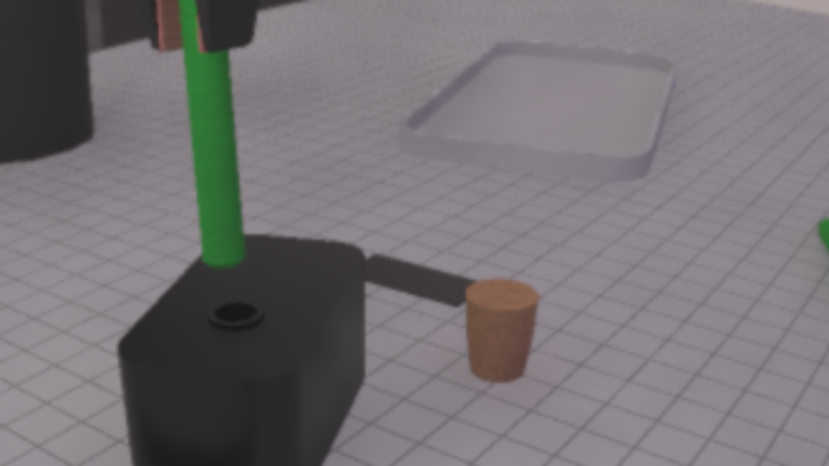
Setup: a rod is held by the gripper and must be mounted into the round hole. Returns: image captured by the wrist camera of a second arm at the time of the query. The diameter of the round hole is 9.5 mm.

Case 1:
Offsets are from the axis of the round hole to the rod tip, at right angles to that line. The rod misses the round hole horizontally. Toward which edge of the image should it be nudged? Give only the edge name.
right
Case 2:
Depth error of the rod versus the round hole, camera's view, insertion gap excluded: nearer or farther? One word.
nearer
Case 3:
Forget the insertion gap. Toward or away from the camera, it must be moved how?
Away from the camera
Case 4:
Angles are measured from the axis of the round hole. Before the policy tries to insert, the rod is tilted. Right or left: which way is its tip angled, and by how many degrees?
Right, 2 degrees
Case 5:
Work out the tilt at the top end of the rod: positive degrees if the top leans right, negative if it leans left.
-2°
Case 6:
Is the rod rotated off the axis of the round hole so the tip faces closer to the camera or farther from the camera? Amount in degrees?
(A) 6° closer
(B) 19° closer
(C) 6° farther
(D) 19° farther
A
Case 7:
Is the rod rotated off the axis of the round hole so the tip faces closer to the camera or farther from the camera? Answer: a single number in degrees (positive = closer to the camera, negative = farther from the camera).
6
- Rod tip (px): (224, 263)
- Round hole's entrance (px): (235, 312)
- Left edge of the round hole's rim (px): (214, 313)
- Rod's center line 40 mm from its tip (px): (208, 75)
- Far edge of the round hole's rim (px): (235, 302)
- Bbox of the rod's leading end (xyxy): [209, 259, 239, 268]
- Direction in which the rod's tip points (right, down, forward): [0.07, 0.93, 0.36]
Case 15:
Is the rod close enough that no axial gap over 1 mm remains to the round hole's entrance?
No
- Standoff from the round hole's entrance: 13 mm
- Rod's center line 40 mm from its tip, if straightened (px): (213, 78)
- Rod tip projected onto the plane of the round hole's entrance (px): (228, 319)
